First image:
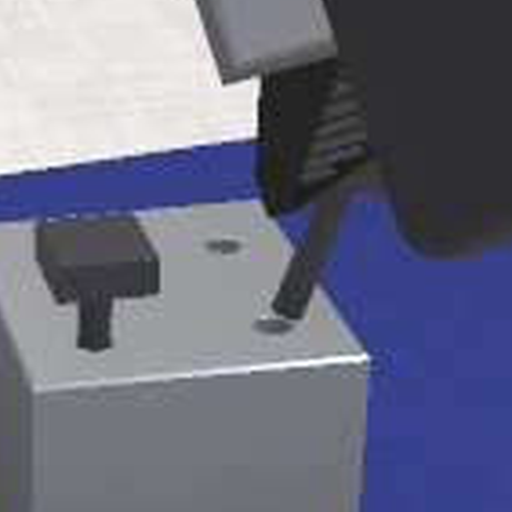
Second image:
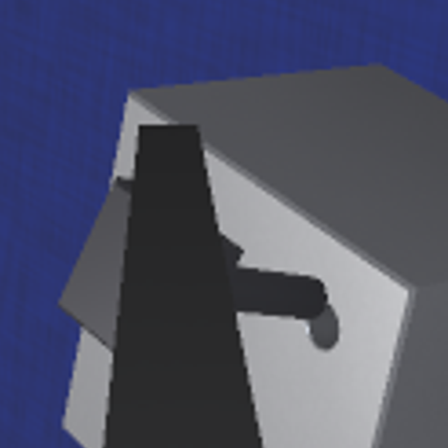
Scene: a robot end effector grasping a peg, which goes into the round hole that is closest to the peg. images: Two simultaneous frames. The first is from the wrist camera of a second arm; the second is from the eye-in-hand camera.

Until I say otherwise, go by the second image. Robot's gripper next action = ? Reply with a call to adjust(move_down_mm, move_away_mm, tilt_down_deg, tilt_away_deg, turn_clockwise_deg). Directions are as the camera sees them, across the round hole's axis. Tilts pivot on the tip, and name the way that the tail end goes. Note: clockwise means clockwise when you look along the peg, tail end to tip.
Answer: adjust(2.9, 0.0, 11, 14, 0)
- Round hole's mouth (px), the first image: [273, 324]
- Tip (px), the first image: [286, 311]
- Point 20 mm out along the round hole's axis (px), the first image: [280, 188]
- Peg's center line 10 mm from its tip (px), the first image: [313, 248]
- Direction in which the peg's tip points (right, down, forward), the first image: [-0.25, 0.84, 0.48]
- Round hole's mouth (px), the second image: [321, 325]
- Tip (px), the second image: [309, 298]
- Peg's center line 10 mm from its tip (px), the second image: [250, 290]
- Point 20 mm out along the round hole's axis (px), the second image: [169, 360]
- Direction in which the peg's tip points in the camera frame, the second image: [0.62, 0.26, 0.74]
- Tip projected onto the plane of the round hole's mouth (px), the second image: [315, 296]
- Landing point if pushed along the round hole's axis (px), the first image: [286, 317]
